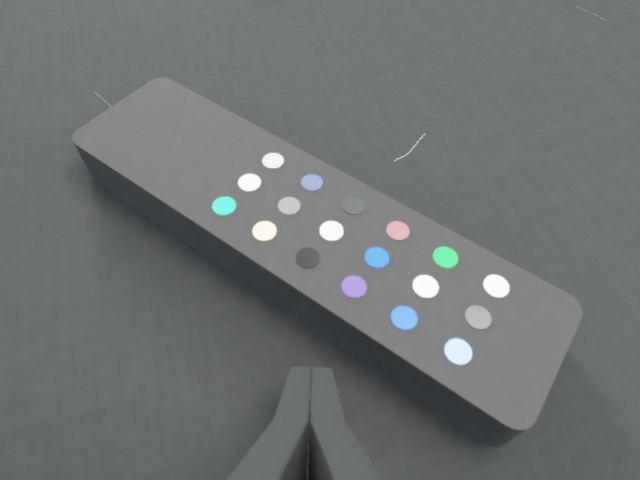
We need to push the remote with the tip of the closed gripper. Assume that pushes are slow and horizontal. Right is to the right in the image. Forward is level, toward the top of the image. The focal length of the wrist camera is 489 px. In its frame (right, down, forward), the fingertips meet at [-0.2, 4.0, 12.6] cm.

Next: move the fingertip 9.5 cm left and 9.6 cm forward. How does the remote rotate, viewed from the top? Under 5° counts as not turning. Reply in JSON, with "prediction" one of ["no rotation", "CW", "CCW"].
{"prediction": "no rotation"}
